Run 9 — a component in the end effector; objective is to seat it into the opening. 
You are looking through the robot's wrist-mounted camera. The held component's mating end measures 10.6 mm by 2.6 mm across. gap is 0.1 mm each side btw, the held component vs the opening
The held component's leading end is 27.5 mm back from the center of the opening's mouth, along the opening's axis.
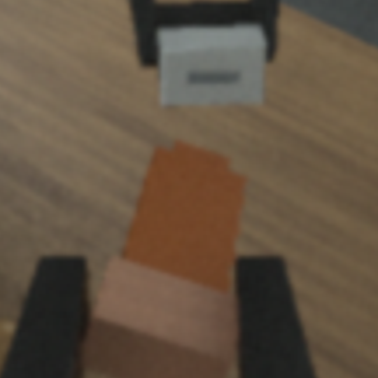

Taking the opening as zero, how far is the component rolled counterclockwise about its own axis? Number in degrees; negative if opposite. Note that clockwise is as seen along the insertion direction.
-17

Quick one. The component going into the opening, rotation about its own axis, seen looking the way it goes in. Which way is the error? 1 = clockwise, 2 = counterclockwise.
1

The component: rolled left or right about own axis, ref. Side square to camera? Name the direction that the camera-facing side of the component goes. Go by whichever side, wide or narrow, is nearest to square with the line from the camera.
right

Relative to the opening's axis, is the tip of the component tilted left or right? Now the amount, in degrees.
12° right

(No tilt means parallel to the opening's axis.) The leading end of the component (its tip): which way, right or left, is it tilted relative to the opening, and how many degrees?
Right, 12°

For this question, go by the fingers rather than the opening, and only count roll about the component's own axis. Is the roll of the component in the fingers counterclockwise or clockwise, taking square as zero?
clockwise

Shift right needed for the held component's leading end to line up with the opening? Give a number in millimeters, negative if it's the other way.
5

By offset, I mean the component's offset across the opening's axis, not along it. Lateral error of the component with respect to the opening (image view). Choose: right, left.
Left
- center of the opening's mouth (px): (213, 77)
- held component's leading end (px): (201, 153)
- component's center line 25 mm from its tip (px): (181, 238)
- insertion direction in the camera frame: [-0.07, -0.56, 0.82]
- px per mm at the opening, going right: 4.9
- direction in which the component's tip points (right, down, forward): [0.14, -0.56, 0.82]
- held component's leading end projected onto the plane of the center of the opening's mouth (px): (189, 78)
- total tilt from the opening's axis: 12°
